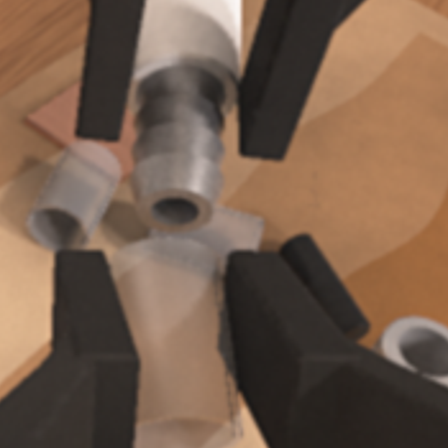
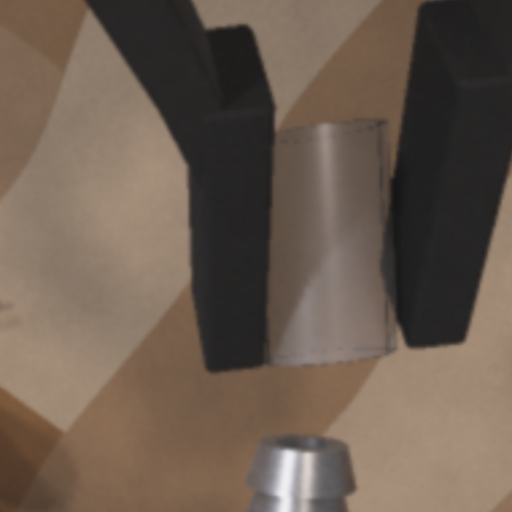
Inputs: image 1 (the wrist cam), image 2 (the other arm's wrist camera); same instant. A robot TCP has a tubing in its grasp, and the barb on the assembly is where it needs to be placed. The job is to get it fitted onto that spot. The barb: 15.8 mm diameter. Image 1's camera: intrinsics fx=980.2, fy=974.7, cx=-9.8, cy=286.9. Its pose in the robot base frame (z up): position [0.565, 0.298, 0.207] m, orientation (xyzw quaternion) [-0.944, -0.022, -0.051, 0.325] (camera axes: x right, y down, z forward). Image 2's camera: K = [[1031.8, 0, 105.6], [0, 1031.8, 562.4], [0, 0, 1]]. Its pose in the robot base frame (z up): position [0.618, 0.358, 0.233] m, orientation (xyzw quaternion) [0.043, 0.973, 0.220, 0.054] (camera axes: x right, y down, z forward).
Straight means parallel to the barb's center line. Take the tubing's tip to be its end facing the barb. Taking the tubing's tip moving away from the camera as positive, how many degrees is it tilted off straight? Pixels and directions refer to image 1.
-3.2°

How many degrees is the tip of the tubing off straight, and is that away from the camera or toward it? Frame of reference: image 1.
3.2°, toward the camera

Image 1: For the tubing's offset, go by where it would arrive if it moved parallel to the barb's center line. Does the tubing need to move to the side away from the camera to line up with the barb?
Yes

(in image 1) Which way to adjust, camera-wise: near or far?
Far.

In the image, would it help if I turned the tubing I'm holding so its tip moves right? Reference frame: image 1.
Yes

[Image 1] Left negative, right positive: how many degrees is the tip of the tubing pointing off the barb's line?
-7.5°

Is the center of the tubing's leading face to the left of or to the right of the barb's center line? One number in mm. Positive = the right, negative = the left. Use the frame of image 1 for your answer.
-1.8

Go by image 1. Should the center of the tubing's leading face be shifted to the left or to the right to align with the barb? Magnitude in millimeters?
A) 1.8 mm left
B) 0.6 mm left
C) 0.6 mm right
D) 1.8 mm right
D
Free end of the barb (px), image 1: [174, 211]
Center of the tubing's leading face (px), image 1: [160, 267]
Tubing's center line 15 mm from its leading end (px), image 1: [168, 353]
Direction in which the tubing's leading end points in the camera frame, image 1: [0.00, -0.87, 0.49]
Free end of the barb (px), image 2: [303, 443]
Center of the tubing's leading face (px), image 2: [327, 357]
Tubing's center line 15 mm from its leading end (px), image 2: [321, 242]
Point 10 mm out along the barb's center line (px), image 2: [309, 371]
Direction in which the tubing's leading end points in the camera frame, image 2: [0.12, 0.95, 0.28]
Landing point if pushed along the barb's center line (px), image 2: [320, 445]
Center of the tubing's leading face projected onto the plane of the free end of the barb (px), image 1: [163, 205]
